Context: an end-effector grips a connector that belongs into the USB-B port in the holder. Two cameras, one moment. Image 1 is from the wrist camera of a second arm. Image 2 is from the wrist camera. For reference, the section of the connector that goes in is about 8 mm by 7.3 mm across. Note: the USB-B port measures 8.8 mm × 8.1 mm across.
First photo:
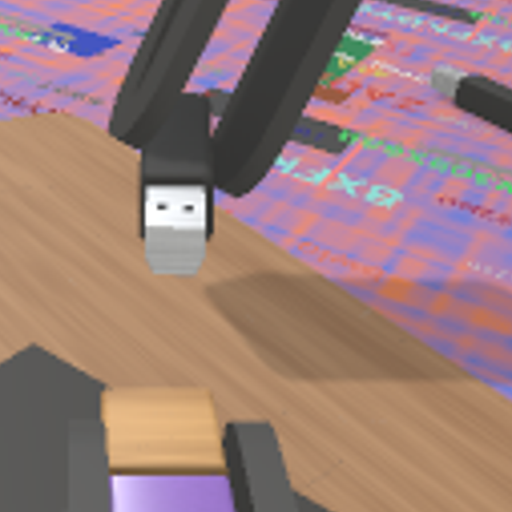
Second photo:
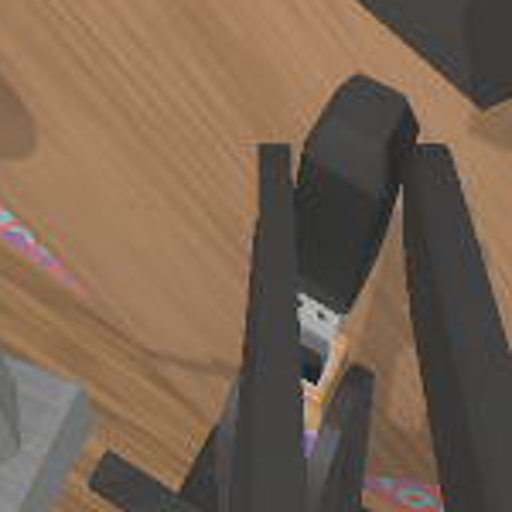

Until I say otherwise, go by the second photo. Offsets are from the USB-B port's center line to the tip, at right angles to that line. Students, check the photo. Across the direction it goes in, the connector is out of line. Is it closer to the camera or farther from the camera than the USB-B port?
Closer

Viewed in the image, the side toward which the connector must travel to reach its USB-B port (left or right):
Left

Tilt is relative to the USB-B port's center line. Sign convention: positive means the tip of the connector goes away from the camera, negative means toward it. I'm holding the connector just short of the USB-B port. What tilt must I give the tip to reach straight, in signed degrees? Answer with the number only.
-2

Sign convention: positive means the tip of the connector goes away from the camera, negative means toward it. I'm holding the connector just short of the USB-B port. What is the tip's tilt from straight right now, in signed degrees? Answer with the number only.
2

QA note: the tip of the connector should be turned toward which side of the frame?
Right

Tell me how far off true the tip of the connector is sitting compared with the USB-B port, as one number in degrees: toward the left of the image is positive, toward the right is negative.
5°
